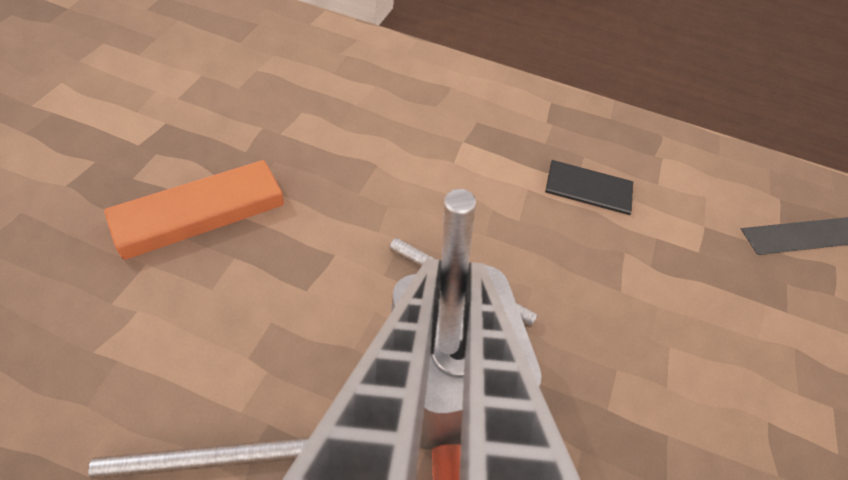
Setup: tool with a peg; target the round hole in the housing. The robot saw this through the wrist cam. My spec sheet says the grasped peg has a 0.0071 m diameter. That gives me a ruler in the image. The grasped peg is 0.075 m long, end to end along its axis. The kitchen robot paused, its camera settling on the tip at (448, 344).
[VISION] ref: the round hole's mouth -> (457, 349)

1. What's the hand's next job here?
Tilt the peg's top 5 degrees right and 2 degrees away from the camera, pivoting on its tip. Move the peg 3 mm right and 2 mm away from the camera. Then slide it straight in.
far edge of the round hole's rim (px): (460, 340)
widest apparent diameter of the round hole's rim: 22 px
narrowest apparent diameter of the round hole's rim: 19 px
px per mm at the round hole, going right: 2.9
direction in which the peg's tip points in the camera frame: [0.00, 0.59, 0.81]
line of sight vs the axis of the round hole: 27 degrees
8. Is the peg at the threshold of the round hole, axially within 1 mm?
no
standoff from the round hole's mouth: 4 mm
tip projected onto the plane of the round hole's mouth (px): (446, 350)
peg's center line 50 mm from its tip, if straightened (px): (473, 261)
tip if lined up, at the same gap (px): (459, 343)
